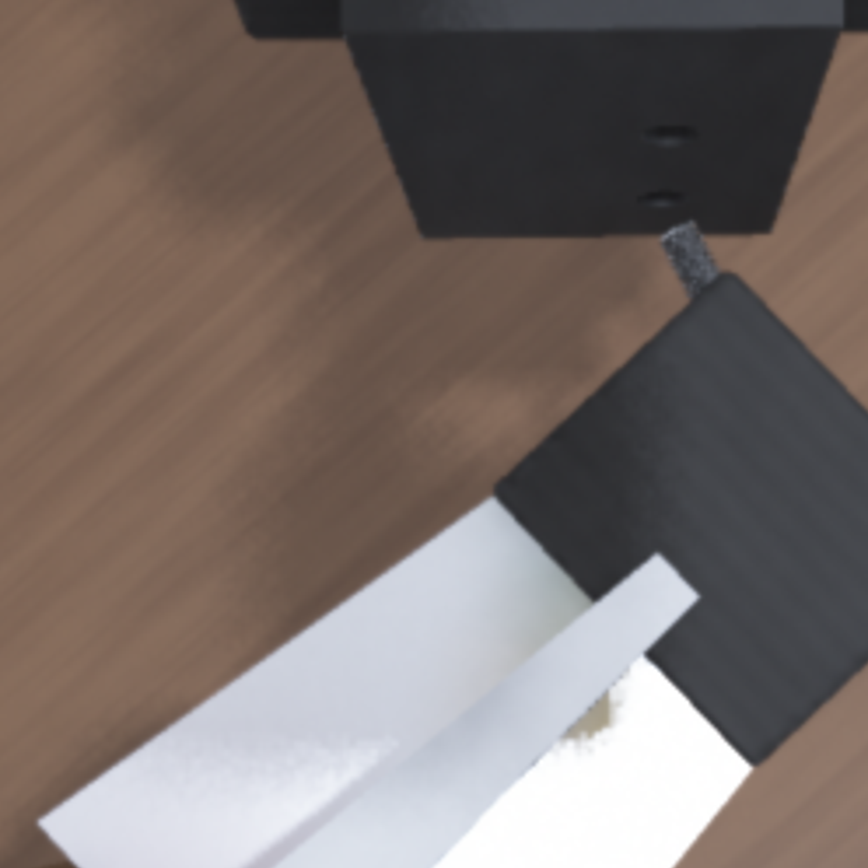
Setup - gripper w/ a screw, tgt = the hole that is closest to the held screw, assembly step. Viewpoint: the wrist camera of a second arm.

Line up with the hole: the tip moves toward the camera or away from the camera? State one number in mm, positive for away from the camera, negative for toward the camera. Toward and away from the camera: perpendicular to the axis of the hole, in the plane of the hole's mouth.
0

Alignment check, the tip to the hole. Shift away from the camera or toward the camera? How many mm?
0 mm

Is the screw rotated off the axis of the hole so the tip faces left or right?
Left

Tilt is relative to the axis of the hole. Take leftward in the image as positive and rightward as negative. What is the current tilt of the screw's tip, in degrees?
26°

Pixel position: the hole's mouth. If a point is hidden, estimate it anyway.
(663, 199)

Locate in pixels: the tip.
(677, 232)

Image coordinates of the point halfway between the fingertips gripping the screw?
(838, 433)

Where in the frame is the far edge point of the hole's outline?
(663, 207)

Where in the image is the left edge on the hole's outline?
(637, 200)

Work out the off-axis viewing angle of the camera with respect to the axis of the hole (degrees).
73 degrees

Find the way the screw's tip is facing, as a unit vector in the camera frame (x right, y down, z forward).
[-0.45, -0.89, 0.04]

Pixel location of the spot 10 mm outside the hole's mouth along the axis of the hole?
(665, 343)

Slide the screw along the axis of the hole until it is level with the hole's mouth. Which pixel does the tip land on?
(676, 199)

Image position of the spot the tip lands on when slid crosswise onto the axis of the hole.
(663, 232)
